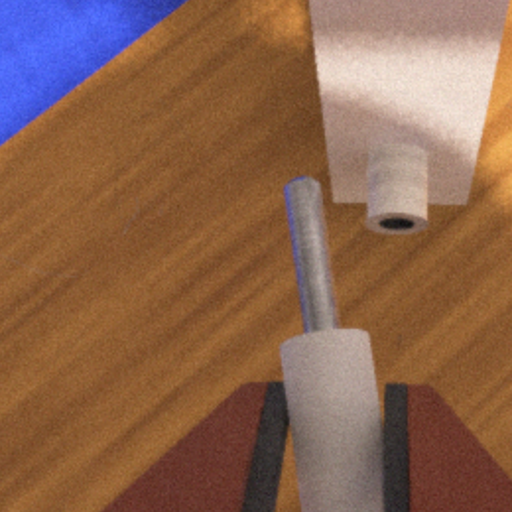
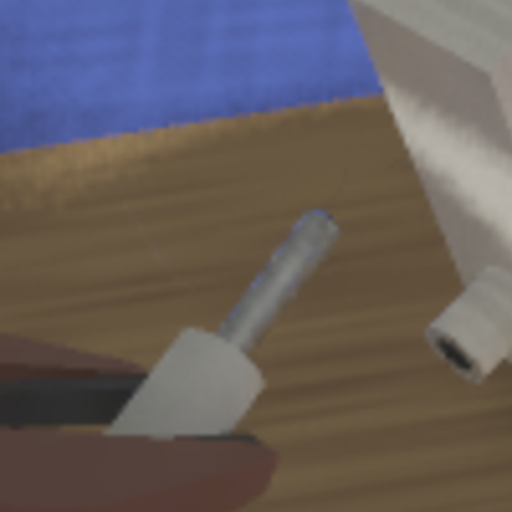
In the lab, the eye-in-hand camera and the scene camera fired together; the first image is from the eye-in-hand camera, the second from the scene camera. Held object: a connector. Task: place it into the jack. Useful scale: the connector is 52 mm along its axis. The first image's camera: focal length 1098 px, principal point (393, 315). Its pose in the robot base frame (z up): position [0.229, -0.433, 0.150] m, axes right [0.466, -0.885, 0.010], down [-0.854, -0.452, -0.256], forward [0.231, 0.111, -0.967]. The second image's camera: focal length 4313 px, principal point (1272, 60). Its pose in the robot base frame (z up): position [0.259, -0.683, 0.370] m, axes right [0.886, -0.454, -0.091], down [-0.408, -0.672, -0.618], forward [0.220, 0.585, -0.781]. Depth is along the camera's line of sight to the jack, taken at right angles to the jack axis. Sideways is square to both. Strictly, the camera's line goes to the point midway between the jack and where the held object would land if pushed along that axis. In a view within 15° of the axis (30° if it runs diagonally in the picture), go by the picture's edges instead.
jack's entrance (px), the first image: (396, 223)
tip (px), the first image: (301, 181)
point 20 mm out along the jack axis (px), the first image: (394, 382)
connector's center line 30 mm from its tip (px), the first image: (340, 454)
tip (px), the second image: (326, 219)
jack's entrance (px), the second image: (454, 354)
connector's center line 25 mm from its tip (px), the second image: (180, 416)
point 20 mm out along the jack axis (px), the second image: (318, 497)
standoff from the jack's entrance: 1 mm
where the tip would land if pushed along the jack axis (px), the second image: (335, 210)
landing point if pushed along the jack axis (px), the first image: (301, 170)
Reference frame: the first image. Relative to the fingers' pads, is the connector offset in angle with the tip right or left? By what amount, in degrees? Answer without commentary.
left, 10°
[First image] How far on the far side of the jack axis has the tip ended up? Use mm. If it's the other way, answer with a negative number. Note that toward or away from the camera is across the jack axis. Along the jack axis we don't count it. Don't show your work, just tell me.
-16
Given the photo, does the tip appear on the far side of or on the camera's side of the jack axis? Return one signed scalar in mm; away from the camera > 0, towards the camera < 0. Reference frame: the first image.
-16
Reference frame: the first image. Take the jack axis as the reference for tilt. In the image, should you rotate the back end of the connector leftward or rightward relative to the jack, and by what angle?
Leftward, 10°
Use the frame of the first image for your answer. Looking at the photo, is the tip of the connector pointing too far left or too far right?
It's pointing too far left.
